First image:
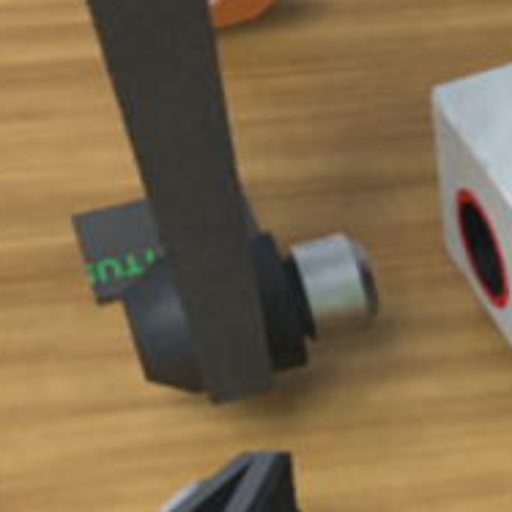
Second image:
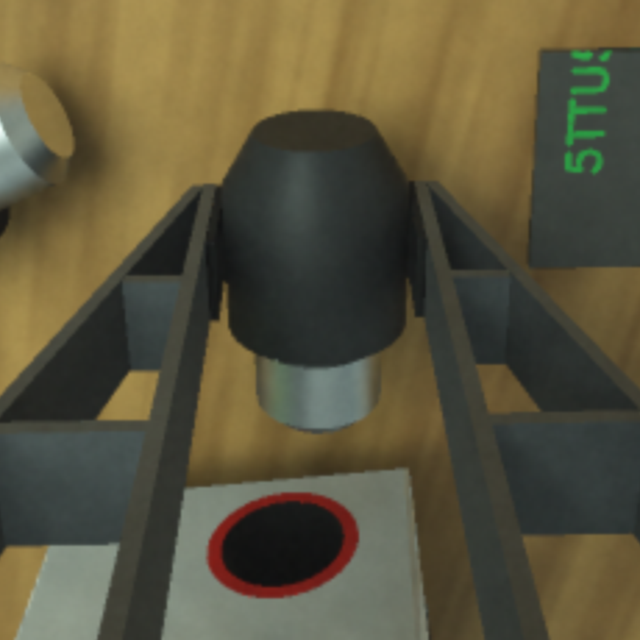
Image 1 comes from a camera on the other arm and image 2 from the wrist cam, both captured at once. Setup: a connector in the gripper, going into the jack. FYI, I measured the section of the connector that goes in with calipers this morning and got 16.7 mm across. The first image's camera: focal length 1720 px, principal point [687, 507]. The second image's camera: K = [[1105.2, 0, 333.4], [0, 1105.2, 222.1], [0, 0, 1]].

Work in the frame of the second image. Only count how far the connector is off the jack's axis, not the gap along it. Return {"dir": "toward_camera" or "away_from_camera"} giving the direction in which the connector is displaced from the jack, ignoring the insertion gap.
{"dir": "away_from_camera"}
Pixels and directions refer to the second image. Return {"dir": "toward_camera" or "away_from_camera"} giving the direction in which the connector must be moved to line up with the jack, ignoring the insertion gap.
{"dir": "toward_camera"}
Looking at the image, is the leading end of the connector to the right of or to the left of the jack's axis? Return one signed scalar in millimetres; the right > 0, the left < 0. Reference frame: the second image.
7.9
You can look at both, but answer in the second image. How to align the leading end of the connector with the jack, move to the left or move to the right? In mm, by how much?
Left, 7.9 mm
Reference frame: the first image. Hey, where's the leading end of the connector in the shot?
[369, 277]
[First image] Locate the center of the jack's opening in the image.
[481, 249]
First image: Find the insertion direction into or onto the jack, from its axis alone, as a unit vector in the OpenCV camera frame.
[0.88, -0.35, 0.33]
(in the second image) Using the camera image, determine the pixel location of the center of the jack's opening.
[282, 542]
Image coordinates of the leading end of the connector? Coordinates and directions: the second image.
[318, 408]
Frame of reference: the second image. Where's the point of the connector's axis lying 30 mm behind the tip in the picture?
[315, 205]
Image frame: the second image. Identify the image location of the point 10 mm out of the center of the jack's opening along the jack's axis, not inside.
[272, 484]
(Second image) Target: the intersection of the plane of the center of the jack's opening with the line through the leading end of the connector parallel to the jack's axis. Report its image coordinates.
[335, 513]
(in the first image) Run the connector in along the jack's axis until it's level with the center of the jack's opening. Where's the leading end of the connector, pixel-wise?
[466, 245]
